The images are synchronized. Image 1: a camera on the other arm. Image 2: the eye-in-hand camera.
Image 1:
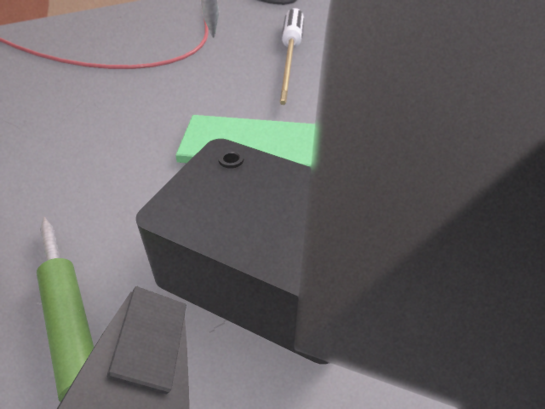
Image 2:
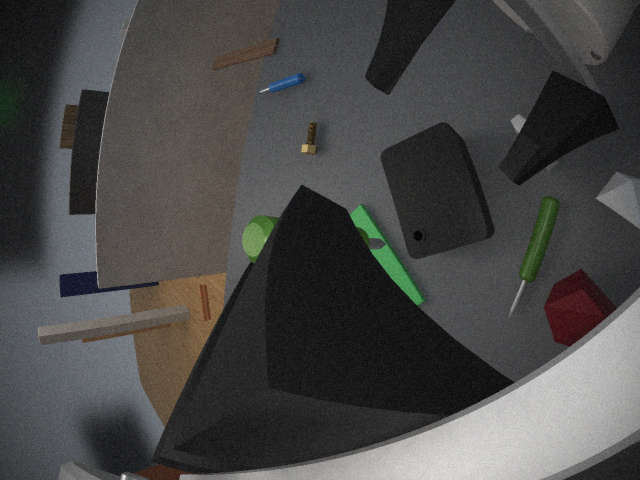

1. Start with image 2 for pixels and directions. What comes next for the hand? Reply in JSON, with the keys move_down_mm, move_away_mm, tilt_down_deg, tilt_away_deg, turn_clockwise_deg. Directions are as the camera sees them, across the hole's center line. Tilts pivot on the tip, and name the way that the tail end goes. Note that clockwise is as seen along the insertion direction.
{"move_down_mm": -2.2, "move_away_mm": 1.4, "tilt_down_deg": 4, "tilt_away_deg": 6, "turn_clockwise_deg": 0}
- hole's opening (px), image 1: (230, 157)
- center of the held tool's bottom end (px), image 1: (213, 37)
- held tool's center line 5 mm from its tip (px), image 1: (211, 20)
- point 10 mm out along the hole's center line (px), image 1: (229, 134)
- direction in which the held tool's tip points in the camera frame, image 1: [0.00, 0.61, 0.80]
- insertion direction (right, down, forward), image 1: [-0.02, 0.70, 0.72]
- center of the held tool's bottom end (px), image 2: (385, 244)
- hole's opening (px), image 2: (417, 235)
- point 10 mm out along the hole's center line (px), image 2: (411, 236)
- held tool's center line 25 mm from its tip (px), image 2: (359, 243)
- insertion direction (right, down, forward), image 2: [0.65, -0.05, 0.75]
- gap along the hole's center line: 43.5 mm
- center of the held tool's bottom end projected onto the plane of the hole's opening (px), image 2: (420, 239)
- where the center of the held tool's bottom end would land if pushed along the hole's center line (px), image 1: (223, 156)
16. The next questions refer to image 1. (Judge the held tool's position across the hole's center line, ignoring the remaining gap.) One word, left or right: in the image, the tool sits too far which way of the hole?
left
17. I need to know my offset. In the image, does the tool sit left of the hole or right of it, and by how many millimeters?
Left of it, 2.6 mm
